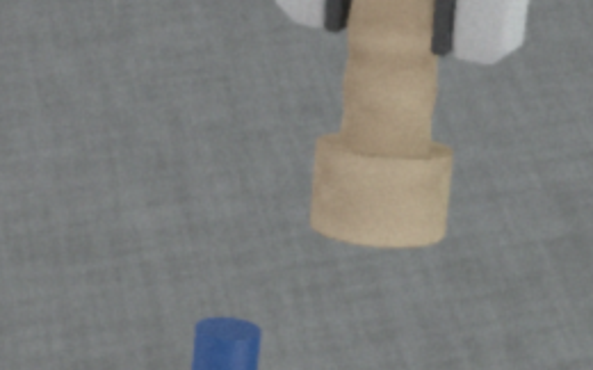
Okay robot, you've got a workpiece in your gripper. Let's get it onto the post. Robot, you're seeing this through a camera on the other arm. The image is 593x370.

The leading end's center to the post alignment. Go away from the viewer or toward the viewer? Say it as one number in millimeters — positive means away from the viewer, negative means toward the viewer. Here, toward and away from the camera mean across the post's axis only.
-32
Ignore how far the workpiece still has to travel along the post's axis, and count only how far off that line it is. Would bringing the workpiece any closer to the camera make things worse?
No
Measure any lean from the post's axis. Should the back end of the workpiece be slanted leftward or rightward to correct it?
It should be slanted rightward.
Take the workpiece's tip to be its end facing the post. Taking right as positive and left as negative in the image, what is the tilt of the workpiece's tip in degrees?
2°
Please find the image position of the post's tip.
(228,328)
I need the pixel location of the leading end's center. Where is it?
(376,230)
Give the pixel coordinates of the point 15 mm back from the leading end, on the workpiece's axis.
(388,104)
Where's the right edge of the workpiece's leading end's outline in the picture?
(444,235)
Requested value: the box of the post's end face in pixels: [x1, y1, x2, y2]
[195, 316, 261, 340]
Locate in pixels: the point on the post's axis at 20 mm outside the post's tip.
(249,125)
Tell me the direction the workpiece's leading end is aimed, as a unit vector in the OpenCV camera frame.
[-0.07, 0.96, 0.29]
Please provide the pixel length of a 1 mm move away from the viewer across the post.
3.6
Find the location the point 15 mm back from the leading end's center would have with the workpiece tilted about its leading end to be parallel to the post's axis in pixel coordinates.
(393,105)
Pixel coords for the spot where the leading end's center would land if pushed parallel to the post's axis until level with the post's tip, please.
(373,253)
